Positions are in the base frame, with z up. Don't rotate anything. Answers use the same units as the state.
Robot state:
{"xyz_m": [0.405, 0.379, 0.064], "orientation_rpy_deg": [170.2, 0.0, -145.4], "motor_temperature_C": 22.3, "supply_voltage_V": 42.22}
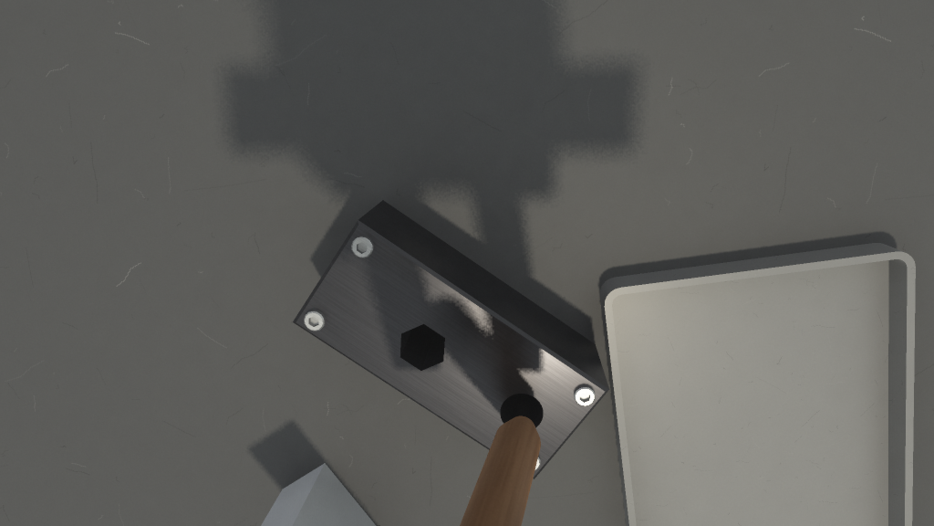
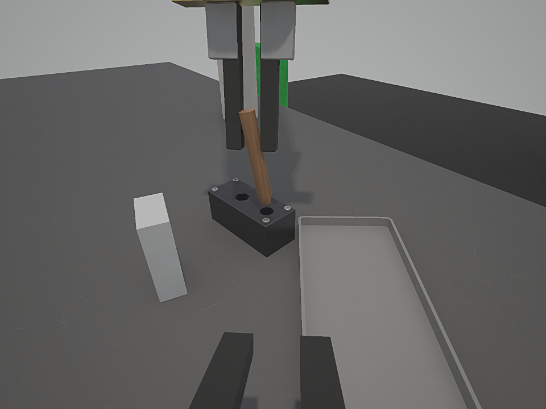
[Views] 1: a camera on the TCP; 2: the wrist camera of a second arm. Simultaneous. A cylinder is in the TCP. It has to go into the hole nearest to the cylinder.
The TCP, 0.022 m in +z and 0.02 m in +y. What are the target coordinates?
[0.405, 0.399, 0.086]
